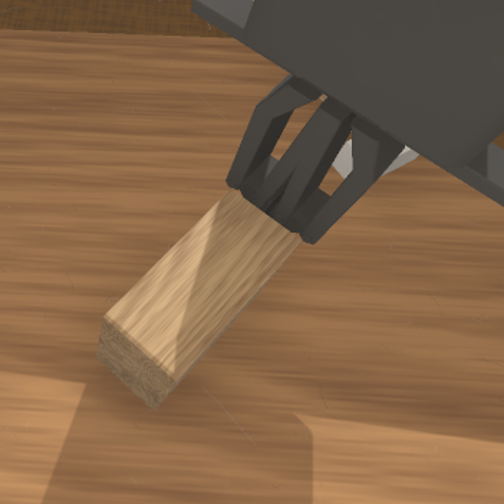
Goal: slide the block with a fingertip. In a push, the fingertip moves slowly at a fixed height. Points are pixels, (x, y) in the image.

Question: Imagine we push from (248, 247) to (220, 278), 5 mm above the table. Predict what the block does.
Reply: It slides along with almost no turn.
